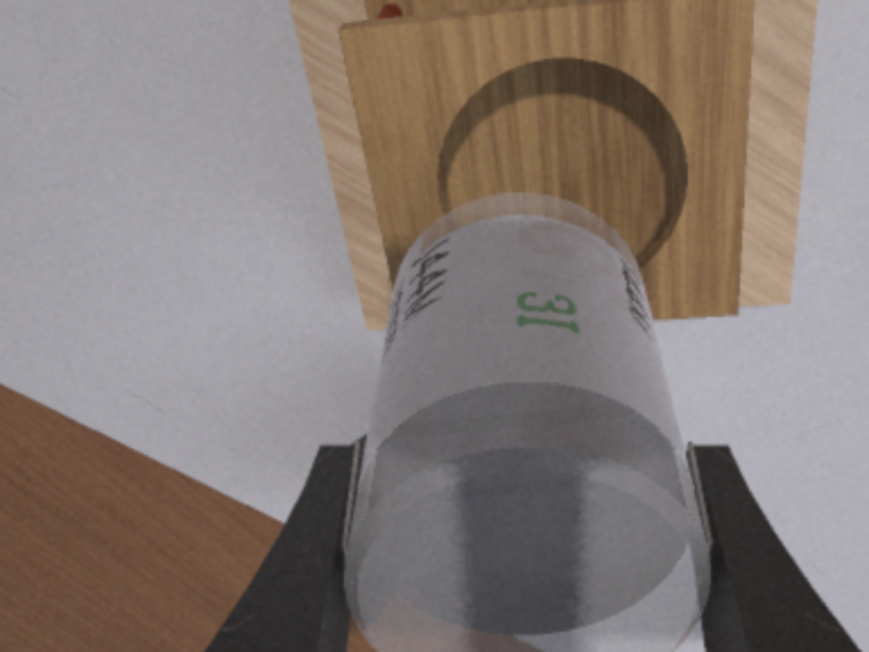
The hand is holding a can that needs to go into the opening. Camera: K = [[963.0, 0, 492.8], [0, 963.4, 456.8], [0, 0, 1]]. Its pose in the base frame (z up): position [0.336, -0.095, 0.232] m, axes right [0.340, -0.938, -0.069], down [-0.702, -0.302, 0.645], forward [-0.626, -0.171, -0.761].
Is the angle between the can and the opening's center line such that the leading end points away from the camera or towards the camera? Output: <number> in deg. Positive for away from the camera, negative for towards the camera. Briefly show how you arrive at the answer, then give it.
Leading end at (518, 306)
50 mm back along its center line: (523, 473)
If it were straight, that would be at (502, 481)
The difference has a component of 8.8 px towards the camera
At about 4.98 px/mm, that's 8.8 / 4.98 = 1.8 mm
Its tail end leans asin(1.8 / 50) = 2° that way, so its leading end points away from the camera
Final answer: 2
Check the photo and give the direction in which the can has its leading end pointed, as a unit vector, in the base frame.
[-0.05, 0.05, -1.00]
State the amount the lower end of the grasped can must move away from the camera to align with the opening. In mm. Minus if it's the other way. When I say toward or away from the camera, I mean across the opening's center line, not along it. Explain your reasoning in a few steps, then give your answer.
Leading end at (518, 306), opening at (561, 186)
Gap along the axis ≈ 37.6 mm
Pushed straight in, it lands at (526, 217)
Its miss has a component of 32.5 px away from the camera
Scale that way ≈ 4.3 px/mm
Offset = 32.5 / 4.3 = 7.6 mm
Final answer: -7.6
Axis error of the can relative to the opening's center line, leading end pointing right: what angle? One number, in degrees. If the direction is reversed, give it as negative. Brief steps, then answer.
Leading end at (518, 306)
50 mm back along its center line: (523, 473)
If it were straight, that would be at (502, 481)
The difference has a component of 20.8 px right
At about 6.65 px/mm, that's 20.8 / 6.65 = 3.1 mm
Its tail end leans asin(3.1 / 50) = 4° that way, so its leading end points left
Final answer: -4
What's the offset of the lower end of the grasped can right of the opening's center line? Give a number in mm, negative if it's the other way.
-7.0
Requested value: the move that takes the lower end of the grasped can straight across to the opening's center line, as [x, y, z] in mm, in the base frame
[9.4, -4.3, 0.0]
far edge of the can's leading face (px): (513, 400)
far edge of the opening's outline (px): (552, 294)
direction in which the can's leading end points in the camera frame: [0.01, -0.62, 0.78]
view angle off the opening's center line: 25°
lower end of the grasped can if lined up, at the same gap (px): (558, 274)
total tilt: 4°
